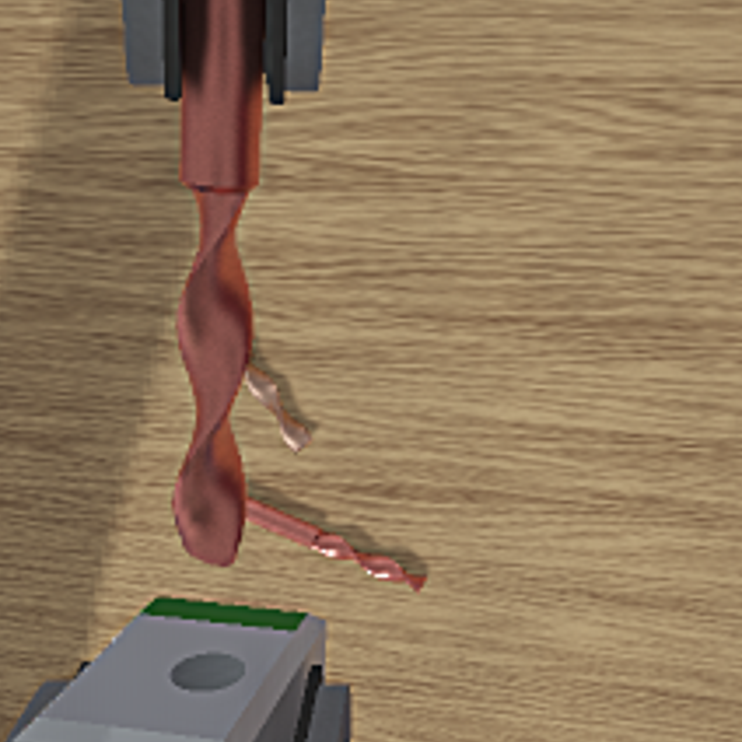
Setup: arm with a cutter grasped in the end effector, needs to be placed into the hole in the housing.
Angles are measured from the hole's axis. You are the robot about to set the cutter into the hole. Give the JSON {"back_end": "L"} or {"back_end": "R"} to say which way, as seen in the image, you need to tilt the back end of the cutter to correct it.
{"back_end": "L"}

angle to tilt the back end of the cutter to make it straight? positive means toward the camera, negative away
-2°

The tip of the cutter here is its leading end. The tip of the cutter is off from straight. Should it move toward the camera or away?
toward
